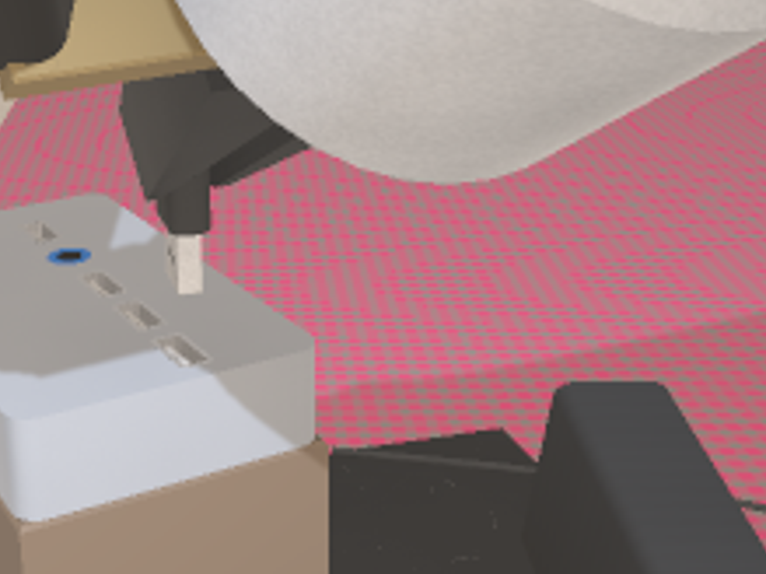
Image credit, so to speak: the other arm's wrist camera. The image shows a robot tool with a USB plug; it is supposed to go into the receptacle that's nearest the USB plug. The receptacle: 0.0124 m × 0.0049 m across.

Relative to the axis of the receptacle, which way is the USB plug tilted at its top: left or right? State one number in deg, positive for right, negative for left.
1
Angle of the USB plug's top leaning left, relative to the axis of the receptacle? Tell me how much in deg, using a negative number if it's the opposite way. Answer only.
-1
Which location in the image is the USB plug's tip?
(184, 283)
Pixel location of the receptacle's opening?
(181, 350)
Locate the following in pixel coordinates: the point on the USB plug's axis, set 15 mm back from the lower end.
(182, 205)
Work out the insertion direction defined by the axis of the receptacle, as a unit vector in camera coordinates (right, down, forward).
[0.05, 0.94, 0.33]
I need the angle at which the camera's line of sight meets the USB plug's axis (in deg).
70 deg
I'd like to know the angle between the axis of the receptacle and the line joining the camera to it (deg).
64 deg
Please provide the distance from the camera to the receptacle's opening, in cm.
23.8 cm
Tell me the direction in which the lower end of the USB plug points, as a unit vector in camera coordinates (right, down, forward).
[0.04, 0.96, 0.28]
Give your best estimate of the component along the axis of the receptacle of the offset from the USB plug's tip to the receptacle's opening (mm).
13 mm
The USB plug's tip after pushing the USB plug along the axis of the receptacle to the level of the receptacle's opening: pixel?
(186, 349)
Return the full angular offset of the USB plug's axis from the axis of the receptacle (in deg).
3 deg
